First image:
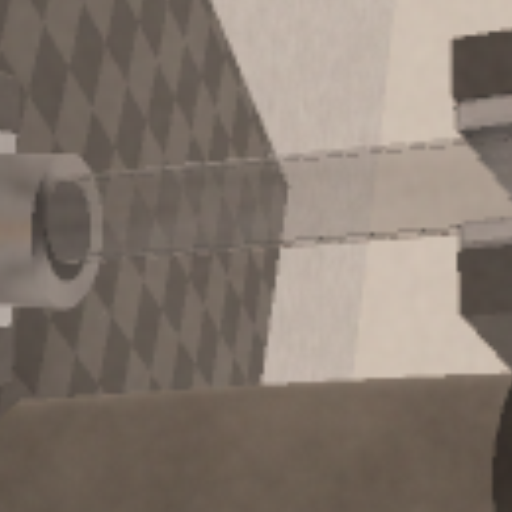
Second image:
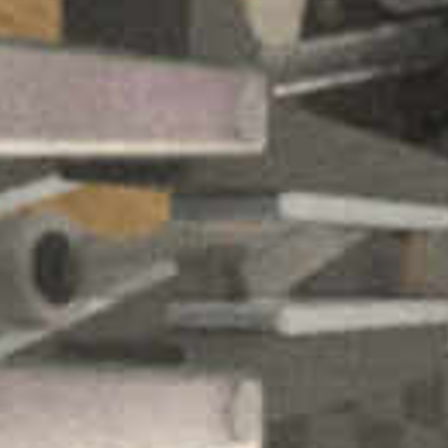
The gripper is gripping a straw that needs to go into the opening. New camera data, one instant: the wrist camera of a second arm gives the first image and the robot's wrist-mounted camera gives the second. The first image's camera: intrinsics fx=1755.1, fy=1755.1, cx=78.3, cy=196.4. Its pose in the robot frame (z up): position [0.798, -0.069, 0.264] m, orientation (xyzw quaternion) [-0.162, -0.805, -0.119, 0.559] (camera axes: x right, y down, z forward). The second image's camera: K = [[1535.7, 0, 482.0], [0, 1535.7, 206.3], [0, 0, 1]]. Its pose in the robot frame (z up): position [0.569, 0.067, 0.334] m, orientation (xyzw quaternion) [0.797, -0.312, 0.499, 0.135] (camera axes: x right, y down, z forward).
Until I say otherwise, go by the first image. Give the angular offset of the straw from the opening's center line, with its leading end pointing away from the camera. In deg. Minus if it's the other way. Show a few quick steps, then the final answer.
If it were straight, the straw would be seen about 62° from end-on
It's seen about 66° from end-on
Its rear end leans 66 - 62 = 4° further from the camera, so its leading end points nearer to the camera
Final answer: -4

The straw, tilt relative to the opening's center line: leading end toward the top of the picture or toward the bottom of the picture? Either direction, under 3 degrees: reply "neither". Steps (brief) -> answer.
Leading end at (63, 220)
30 mm back along its center line: (423, 189)
If it were straight, that would be at (418, 227)
The difference has a component of 38.8 px toward the top of the picture
At about 13.29 px/mm, that's 38.8 / 13.29 = 2.9 mm
Its rear end leans asin(2.9 / 30) = 6° that way, so its leading end points toward the bottom of the picture
Final answer: down

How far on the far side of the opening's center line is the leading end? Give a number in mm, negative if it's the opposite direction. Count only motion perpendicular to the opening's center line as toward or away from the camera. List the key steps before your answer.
The first image: leading end at (63, 220), opening at (68, 230)
The second image: leading end at (85, 266), opening at (56, 268)
Let g be the gap along the axis, d the offset away from the first image's camera, and s the offset downward in the first image
s ≈ -0.9 mm
In the first image it looks -0.4 mm out along the axis: 0.89 g + 0.46 d = -0.4
In the second image it looks 3.2 mm out along the axis: 0.8 g - 0.59 d - 0.12 s = 3.2
Solving: g = 1.3 mm, d = -3.4 mm
Final answer: -3.4
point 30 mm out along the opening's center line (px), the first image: (414, 239)
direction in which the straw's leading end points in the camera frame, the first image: [-0.91, 0.08, 0.40]
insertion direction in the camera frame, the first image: [-0.89, -0.01, 0.45]
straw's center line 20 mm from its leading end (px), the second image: (236, 265)
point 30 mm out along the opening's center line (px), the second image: (293, 235)
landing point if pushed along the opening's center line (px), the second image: (75, 267)
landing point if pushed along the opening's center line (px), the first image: (49, 219)

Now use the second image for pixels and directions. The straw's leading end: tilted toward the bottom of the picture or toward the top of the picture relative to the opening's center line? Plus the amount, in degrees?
6 degrees up

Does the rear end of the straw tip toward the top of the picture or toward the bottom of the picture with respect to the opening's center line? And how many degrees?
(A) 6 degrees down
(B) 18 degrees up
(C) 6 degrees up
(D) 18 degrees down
A
